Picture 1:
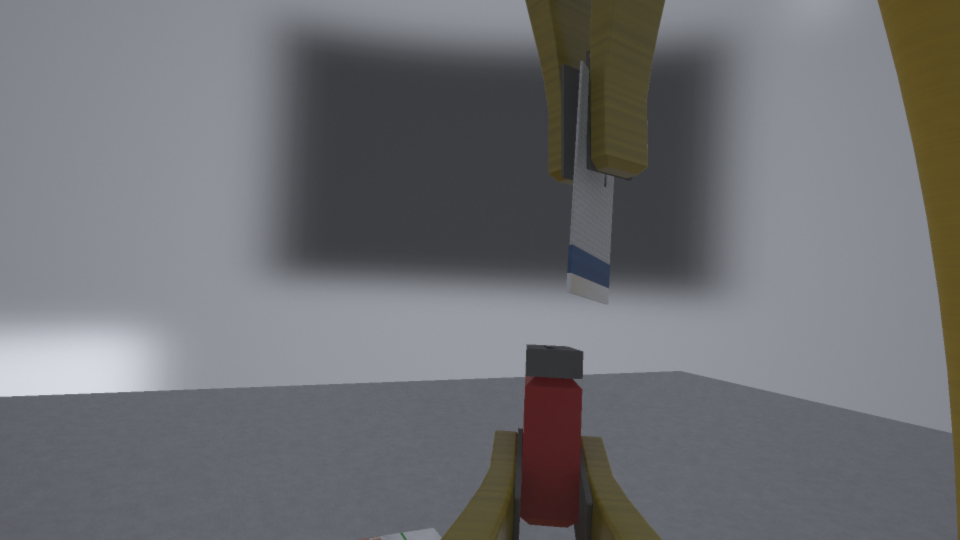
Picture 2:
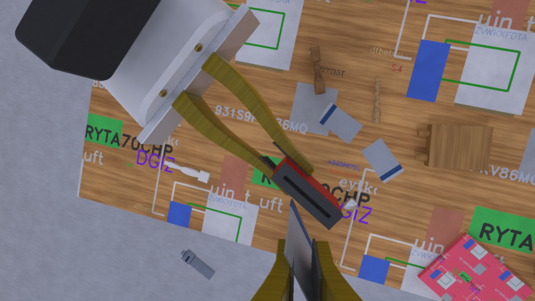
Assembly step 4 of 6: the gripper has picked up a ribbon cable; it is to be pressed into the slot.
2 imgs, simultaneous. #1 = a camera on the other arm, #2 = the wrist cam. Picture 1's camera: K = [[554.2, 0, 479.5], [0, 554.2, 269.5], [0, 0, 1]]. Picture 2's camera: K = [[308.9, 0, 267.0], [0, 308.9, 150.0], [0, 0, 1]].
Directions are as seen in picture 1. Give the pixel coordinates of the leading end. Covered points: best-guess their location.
(589, 298)

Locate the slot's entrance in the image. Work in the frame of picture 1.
(550, 347)

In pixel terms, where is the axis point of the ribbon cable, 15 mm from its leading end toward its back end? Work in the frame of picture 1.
(592, 234)

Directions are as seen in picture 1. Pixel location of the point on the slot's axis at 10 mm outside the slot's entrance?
(551, 301)

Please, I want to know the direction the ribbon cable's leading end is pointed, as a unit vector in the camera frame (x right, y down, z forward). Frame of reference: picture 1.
[-0.08, 0.99, -0.12]

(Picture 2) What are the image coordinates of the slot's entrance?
(307, 197)

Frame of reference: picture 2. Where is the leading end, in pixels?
(304, 226)

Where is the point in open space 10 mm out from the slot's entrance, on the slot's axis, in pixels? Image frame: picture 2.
(307, 203)

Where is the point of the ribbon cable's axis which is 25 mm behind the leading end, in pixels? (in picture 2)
(304, 253)

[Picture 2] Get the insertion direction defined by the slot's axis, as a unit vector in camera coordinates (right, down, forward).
[0.11, -0.15, 0.98]

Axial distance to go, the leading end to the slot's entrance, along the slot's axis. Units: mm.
11.3 mm

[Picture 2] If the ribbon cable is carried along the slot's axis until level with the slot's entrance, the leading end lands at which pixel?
(304, 217)

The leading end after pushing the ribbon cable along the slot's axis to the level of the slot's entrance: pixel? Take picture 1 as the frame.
(587, 348)

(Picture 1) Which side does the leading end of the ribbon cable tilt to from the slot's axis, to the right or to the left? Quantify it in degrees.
1 degree left

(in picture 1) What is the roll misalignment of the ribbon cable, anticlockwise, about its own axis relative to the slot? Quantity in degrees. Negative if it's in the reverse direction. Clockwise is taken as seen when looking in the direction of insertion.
-23

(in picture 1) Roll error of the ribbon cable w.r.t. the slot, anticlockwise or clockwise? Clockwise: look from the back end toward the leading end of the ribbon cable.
Clockwise

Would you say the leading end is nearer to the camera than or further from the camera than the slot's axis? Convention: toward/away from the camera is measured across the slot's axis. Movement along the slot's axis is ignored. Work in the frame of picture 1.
Further

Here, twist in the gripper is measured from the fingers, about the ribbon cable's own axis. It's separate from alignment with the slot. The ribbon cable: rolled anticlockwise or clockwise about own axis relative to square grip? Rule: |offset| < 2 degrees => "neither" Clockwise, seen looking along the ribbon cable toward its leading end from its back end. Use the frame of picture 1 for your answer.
Anticlockwise

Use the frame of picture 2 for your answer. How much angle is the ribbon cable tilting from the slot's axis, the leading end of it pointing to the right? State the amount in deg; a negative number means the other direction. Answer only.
1
